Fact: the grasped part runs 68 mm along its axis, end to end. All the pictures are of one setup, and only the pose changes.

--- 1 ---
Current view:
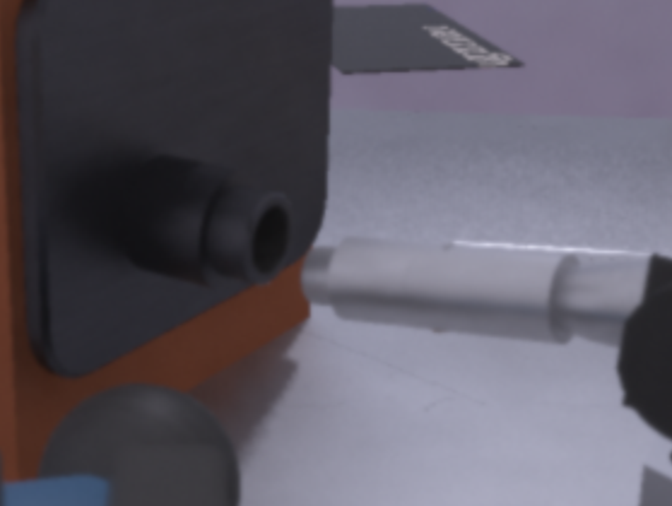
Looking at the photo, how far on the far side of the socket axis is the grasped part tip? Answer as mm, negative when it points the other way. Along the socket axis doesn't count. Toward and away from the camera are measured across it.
+1.6
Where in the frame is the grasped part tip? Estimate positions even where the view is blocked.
[316, 274]

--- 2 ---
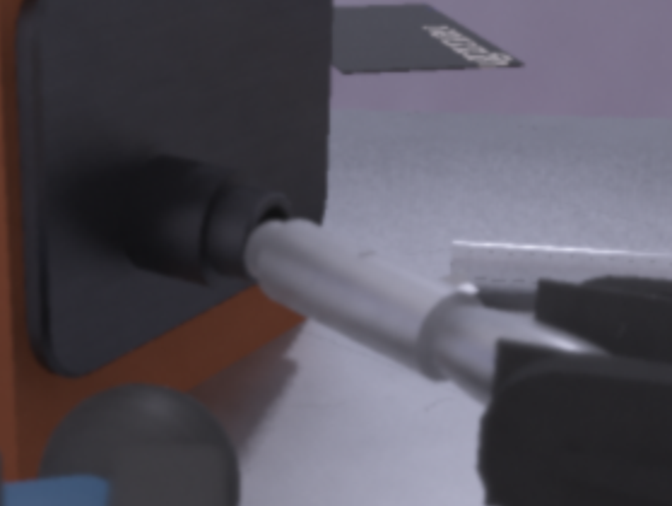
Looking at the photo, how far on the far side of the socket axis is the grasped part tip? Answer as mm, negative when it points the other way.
-3.6
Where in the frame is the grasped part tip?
[268, 249]

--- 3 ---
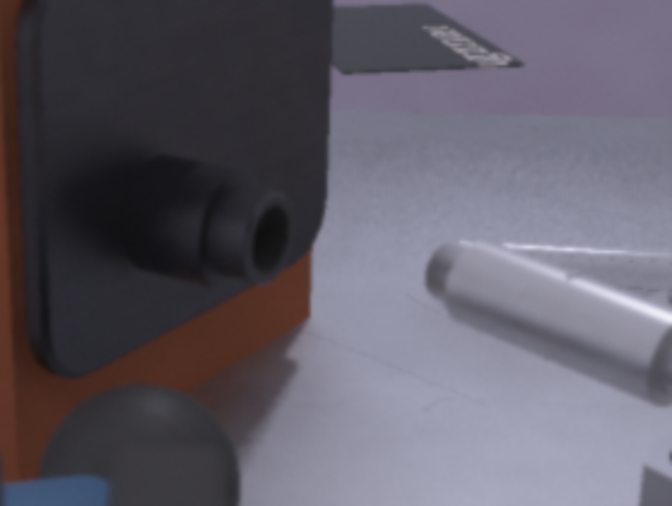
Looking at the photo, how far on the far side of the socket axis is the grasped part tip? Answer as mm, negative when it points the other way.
+3.1
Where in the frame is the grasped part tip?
[444, 269]

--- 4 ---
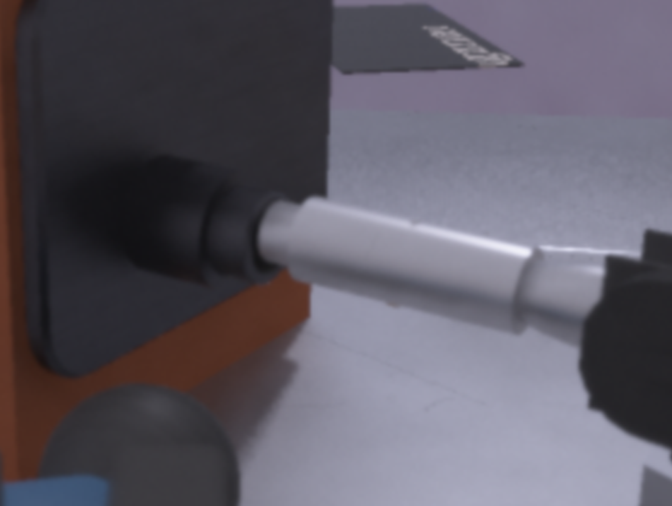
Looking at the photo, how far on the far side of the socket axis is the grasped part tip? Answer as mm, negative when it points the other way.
-4.3
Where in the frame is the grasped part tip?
[272, 230]

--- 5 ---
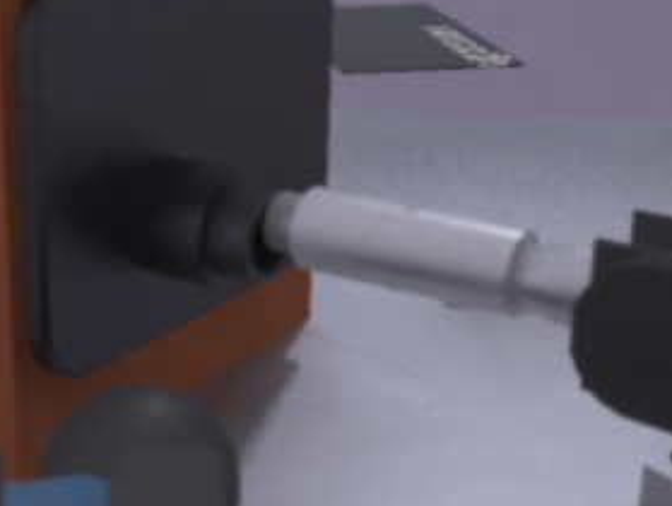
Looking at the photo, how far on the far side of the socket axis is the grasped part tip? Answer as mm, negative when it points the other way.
+0.6
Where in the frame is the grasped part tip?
[279, 220]
